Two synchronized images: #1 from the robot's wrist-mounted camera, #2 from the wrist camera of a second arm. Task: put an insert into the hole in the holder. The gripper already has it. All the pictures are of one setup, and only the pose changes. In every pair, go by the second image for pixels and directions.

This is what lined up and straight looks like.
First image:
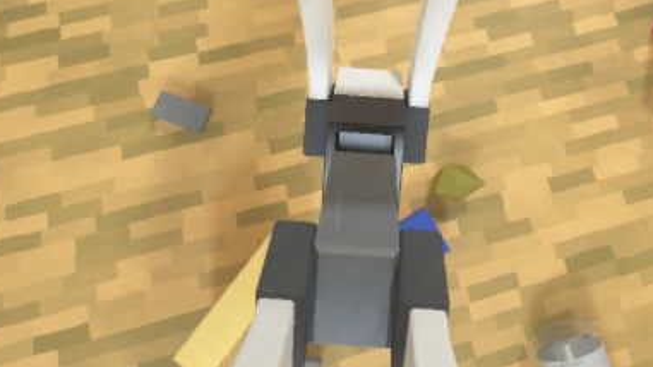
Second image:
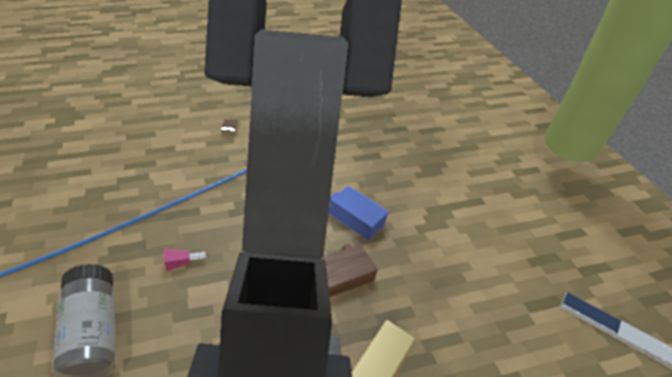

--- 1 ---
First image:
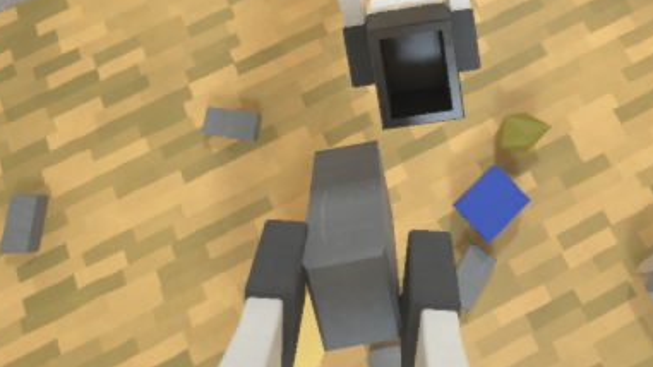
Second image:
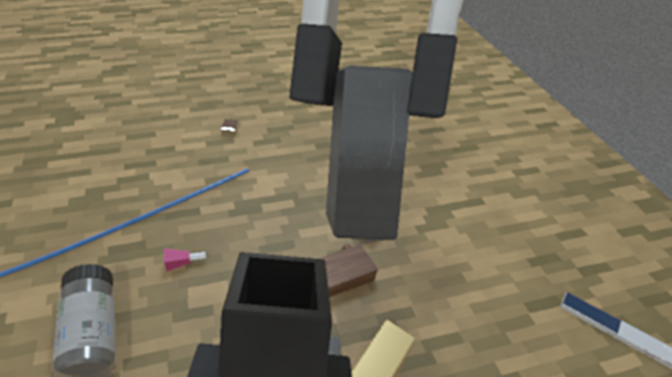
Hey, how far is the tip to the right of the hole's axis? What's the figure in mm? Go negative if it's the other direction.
13.6
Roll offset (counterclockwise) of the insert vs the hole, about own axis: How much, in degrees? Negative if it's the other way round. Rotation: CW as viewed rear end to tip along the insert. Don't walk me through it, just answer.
2
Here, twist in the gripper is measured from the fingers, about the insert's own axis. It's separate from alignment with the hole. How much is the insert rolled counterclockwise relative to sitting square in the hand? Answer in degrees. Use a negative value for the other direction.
15
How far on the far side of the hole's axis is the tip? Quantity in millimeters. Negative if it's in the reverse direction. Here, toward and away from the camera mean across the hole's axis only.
19.8
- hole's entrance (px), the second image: [280, 280]

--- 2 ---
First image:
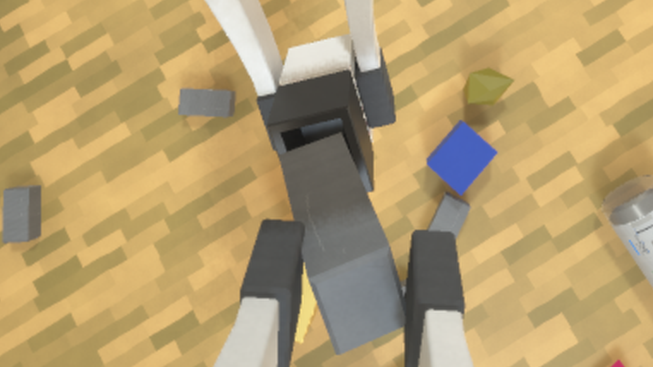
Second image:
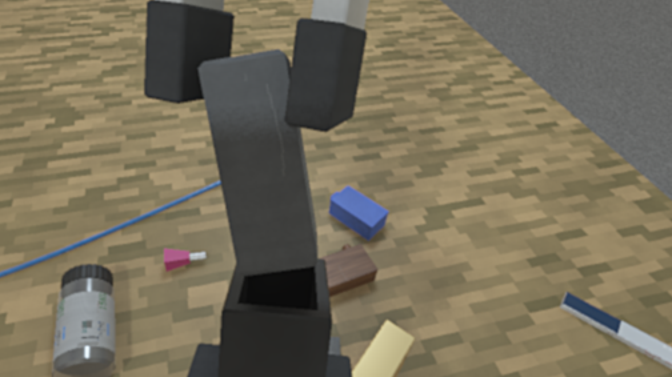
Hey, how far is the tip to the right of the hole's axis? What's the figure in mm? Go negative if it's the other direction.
-0.1
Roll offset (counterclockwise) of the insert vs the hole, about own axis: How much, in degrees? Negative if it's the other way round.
-1
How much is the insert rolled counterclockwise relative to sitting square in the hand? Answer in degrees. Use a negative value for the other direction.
17
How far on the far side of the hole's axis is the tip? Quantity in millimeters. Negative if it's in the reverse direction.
0.0
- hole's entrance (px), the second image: [280, 280]

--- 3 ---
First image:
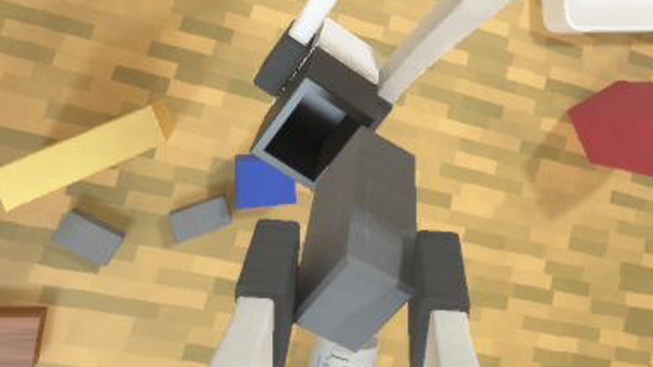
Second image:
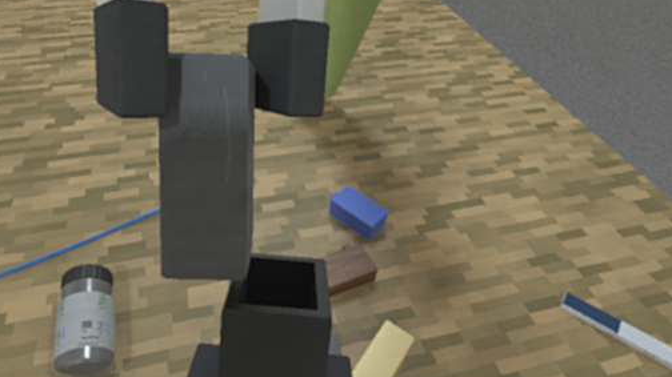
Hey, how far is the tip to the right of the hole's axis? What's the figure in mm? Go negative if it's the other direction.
-11.7
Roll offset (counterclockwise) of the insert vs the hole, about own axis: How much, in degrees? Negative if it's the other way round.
2
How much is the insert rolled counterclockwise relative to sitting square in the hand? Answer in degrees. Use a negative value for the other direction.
-29
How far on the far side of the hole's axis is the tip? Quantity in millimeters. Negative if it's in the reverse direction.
-2.1
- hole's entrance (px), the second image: [280, 280]
